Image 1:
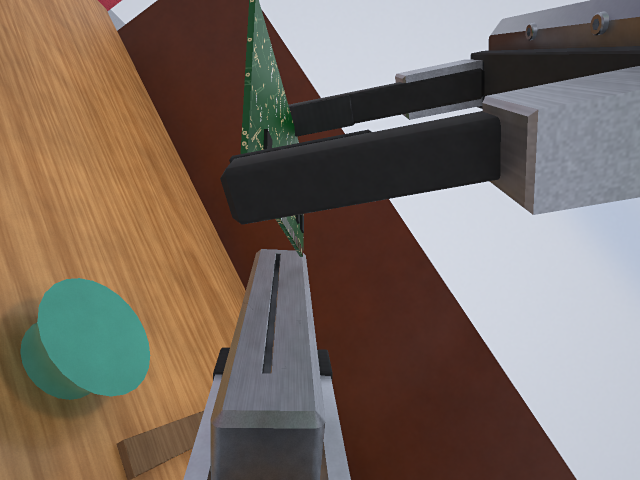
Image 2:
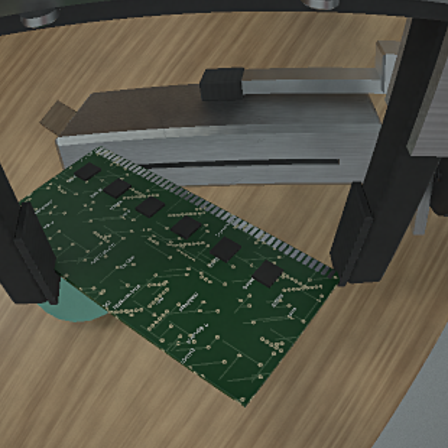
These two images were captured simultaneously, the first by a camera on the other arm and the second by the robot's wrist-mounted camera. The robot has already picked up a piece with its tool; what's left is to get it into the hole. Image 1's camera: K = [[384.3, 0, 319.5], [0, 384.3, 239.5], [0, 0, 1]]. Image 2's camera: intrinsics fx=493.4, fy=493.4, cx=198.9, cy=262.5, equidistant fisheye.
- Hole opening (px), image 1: x=274, y=293
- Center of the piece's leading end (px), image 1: x=282, y=227
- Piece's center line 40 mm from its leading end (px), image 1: x=285, y=122
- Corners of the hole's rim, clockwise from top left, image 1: x=275, y=254, x=280, y=254, x=270, y=368, x=262, y=367
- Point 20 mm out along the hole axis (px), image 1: x=276, y=241
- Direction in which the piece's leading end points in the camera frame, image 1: [0.00, 0.97, -0.26]
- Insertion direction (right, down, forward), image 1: [-0.08, 0.96, 0.27]
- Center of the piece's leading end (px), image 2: x=207, y=202
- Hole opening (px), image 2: x=204, y=164
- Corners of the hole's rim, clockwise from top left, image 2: x=84, y=168, x=333, y=159, x=333, y=164, x=85, y=172
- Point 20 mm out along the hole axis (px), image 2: x=197, y=195
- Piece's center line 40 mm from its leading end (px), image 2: x=117, y=281
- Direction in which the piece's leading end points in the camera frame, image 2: [0.61, -0.59, 0.52]
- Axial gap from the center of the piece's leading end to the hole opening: 26.6 mm
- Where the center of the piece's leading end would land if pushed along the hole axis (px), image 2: x=215, y=159
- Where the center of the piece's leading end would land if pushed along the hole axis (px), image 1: x=278, y=298
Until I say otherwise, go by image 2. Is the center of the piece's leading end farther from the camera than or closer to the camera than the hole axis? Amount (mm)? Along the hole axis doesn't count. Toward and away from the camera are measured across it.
Closer, 3.0 mm
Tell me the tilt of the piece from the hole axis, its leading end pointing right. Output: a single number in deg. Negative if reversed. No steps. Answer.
29
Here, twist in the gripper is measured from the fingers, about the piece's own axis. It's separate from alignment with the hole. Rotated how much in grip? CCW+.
-4°
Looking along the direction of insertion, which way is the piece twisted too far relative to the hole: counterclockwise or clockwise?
clockwise
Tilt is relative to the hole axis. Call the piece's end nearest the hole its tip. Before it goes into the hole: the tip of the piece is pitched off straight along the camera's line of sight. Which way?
Toward the lens
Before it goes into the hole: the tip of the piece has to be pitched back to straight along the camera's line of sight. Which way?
Away from the lens
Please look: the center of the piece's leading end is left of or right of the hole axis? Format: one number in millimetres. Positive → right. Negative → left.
3.5
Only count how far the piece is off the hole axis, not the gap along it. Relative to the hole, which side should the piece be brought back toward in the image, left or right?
Left
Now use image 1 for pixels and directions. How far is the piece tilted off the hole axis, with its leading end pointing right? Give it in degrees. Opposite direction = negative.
1
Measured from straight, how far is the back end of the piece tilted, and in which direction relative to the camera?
31°, away from the camera
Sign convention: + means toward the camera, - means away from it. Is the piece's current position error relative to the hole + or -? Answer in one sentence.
The error is +.
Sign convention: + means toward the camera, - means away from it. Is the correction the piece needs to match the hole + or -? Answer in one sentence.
The correction is -.
